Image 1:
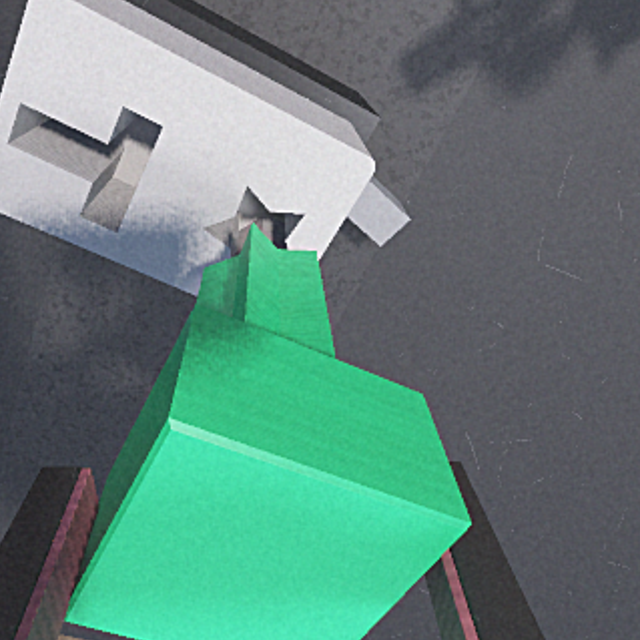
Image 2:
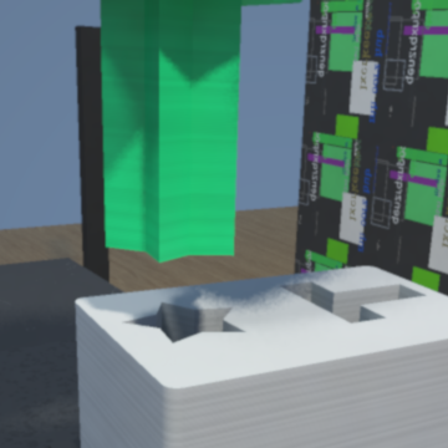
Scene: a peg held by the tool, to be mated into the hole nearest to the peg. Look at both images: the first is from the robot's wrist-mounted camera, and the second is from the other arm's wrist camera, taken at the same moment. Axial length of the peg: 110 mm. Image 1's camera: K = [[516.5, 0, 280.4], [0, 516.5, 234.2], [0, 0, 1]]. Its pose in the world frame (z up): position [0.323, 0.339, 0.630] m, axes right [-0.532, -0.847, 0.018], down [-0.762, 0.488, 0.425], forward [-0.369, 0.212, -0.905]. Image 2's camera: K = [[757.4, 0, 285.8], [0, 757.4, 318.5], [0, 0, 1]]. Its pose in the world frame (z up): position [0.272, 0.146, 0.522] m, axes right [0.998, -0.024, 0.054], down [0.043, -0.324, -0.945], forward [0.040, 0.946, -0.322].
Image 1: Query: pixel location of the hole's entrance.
(256, 236)

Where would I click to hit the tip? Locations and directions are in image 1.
(263, 275)

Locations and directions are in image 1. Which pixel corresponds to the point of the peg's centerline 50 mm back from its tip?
(261, 361)

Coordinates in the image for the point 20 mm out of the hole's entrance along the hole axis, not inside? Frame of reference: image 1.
(255, 258)

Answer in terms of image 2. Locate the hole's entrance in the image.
(187, 320)

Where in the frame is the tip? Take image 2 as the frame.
(173, 246)

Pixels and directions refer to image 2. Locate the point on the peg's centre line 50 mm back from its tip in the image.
(174, 89)

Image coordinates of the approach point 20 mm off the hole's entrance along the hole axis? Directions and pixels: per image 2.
(188, 264)

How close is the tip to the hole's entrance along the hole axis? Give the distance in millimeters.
26.2 mm

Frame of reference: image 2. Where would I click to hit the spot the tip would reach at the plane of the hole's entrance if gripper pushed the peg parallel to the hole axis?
(173, 320)

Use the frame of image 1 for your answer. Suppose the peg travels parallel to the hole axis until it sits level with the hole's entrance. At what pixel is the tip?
(264, 244)

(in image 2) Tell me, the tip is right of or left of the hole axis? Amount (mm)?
Left, 4.8 mm

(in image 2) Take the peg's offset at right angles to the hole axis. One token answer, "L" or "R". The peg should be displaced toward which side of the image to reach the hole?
R
